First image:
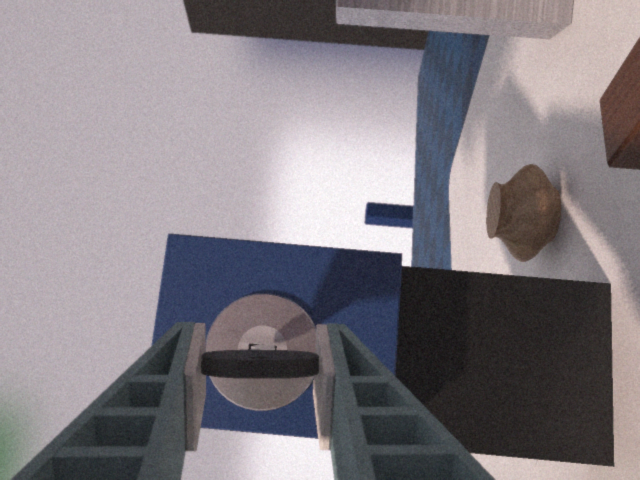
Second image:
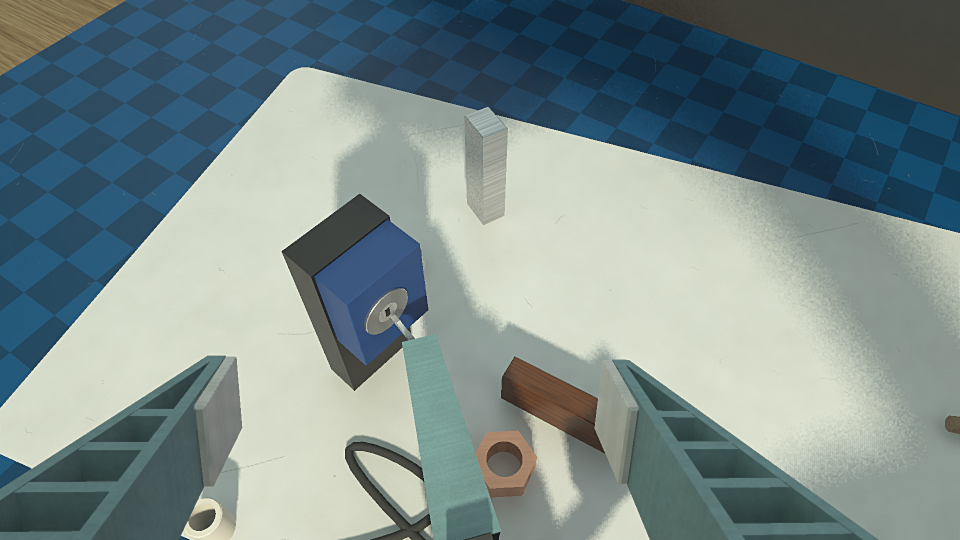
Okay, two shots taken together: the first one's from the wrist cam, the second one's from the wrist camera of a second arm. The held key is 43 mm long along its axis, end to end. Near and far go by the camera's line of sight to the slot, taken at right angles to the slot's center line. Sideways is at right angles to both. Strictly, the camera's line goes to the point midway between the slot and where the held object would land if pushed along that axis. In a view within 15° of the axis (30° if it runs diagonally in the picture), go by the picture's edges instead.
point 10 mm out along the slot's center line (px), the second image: [401, 323]
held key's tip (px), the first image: [260, 349]
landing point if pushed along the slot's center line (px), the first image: [262, 350]
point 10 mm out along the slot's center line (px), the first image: [258, 347]
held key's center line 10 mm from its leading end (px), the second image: [404, 330]
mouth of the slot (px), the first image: [262, 350]
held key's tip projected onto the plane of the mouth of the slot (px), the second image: [387, 312]

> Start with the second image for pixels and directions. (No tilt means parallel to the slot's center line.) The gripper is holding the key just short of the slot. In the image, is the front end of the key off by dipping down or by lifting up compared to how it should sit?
up
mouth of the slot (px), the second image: [387, 312]
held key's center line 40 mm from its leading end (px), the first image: [260, 367]

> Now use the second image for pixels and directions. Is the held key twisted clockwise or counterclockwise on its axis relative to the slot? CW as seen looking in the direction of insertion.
counterclockwise
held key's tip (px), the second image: [393, 316]
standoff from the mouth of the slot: 3.8 mm
